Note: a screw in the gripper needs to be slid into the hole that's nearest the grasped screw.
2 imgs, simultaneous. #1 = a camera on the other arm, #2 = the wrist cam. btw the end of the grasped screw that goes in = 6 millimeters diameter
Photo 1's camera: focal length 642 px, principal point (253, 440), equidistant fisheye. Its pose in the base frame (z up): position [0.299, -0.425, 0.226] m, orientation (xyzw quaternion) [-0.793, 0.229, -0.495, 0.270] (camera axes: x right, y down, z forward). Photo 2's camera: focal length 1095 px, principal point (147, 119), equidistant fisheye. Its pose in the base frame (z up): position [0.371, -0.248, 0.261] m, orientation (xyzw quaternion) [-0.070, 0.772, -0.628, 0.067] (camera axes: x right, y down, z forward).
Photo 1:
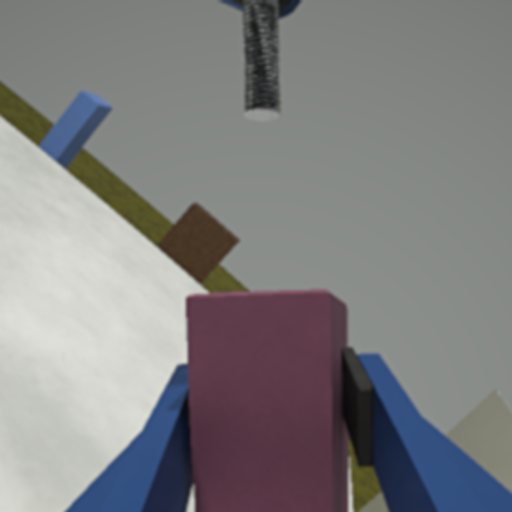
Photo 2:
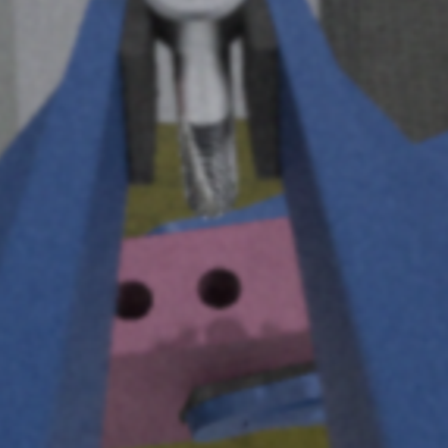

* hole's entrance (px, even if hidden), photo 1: (273, 297)
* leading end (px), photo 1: (262, 115)
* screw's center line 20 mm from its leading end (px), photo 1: (260, 8)
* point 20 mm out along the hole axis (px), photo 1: (269, 170)
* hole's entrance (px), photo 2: (219, 288)
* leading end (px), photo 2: (211, 196)
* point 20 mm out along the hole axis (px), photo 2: (217, 225)
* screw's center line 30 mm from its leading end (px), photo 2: (200, 42)
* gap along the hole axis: 30 mm
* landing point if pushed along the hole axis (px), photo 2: (214, 294)
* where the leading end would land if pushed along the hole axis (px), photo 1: (268, 297)
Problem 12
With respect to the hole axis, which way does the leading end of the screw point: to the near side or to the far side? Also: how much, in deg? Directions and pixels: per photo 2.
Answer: near side, 1 degree
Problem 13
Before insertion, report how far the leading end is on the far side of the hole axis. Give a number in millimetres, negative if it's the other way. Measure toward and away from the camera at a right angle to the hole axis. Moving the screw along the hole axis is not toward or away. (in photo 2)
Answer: -1
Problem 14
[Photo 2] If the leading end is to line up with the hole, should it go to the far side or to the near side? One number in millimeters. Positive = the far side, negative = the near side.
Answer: 1
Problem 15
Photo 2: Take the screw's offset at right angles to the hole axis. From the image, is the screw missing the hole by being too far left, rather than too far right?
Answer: Yes
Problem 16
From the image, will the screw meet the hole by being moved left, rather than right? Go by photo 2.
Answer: No
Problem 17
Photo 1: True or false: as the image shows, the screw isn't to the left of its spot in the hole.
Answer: False
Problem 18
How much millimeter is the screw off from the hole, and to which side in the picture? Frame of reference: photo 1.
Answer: 1 mm to the left
